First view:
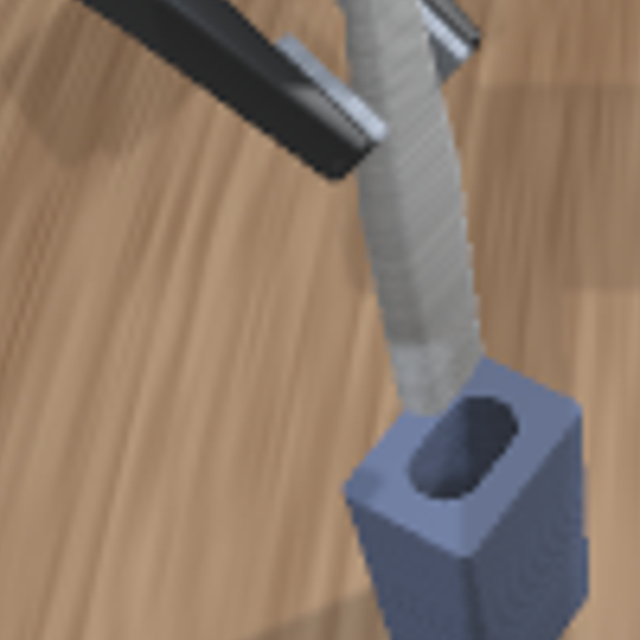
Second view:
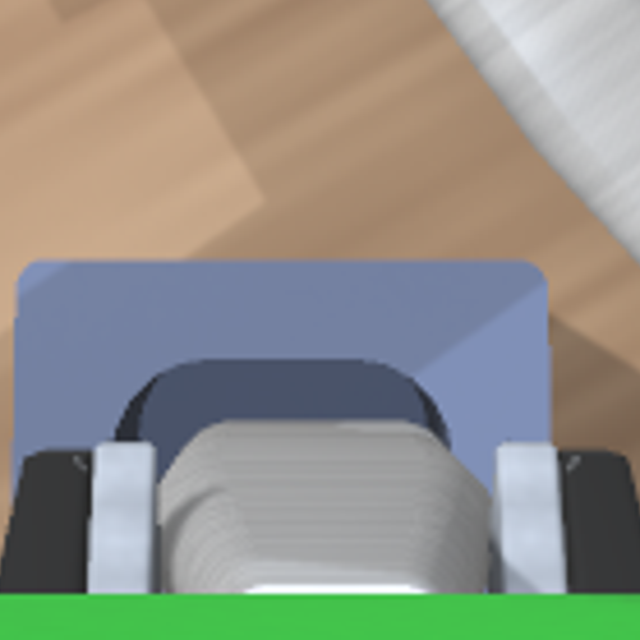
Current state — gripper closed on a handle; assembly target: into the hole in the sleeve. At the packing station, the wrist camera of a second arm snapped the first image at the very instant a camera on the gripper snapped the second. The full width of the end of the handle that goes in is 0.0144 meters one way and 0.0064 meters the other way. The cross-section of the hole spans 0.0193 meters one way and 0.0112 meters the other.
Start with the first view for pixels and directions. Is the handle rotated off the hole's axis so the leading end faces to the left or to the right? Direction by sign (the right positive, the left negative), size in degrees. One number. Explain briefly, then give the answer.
Leading end at (443,391)
50 mm back along its center line: (397,114)
If it were straight, that would be at (396,113)
The difference has a component of 0.8 px to the right
At about 9.47 px/mm, that's 0.8 / 9.47 = 0.1 mm
Its rear end leans asin(0.1 / 50) = 0° that way
Answer: 0
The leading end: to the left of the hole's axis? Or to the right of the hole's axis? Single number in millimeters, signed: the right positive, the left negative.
-1.3
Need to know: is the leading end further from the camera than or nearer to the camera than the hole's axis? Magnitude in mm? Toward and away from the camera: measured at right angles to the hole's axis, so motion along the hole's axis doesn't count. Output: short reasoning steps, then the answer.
Leading end at (443,391), hole at (462,447)
Gap along the axis ≈ 15.3 mm
Pushed straight in, it lands at (455,455)
Its miss has a component of 6.9 px nearer to the camera
Scale that way ≈ 5.74 px/mm
Offset = 6.9 / 5.74 = 1.2 mm
Answer: 1.2 mm nearer
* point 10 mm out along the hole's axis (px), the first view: (456,405)
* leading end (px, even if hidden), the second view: (314,481)
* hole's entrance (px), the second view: (281,462)
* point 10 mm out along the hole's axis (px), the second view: (281,472)
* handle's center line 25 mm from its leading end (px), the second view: (318,513)
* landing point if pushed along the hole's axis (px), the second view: (312,464)
